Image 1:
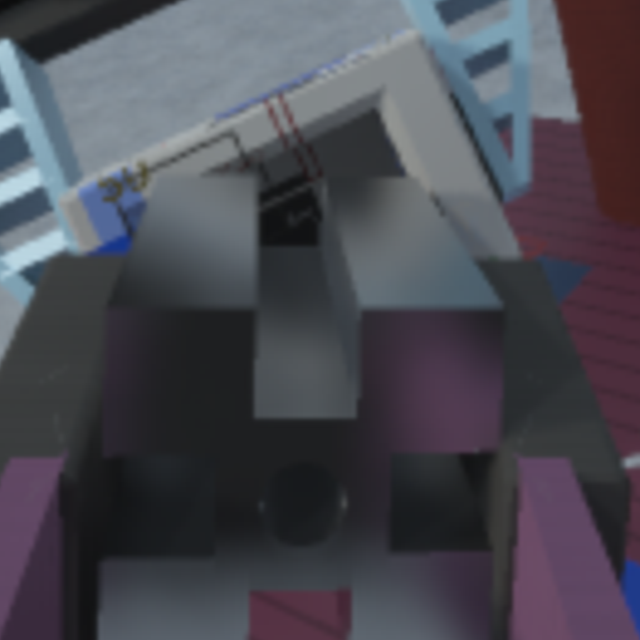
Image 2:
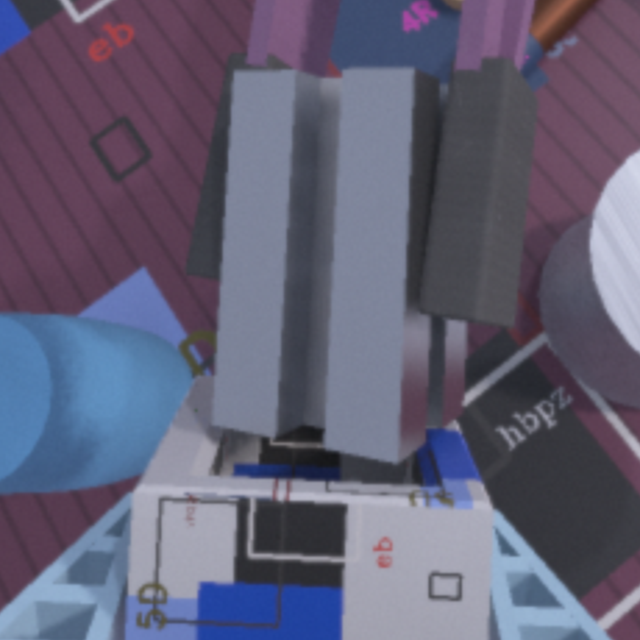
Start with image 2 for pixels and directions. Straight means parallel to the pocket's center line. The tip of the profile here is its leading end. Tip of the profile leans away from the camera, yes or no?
No
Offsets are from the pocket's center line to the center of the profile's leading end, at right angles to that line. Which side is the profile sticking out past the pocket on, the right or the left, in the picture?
right
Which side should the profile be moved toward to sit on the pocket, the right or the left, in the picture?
left
